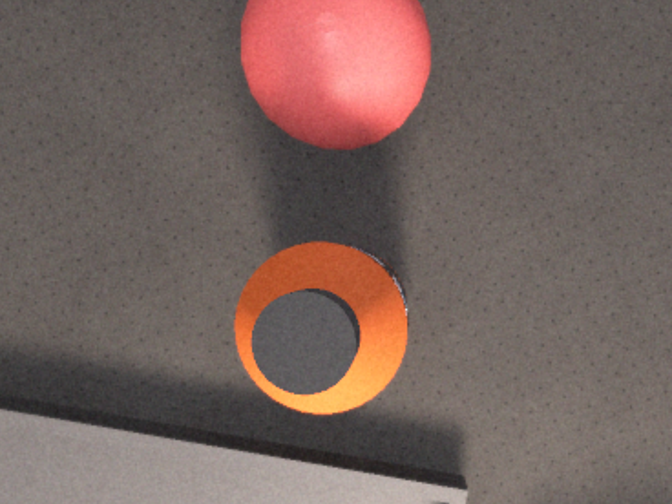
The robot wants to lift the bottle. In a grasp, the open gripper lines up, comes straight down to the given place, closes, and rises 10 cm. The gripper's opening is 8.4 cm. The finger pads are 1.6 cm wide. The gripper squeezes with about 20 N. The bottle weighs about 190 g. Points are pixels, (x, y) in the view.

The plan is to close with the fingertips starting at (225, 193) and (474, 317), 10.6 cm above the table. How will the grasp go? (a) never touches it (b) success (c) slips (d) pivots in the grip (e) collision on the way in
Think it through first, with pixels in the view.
Way in: clear.
The fingers overlap it by 0.3 cm from their tips.
They meet a corner or a slope.
That's too steep for friction to hold.
Answer: c
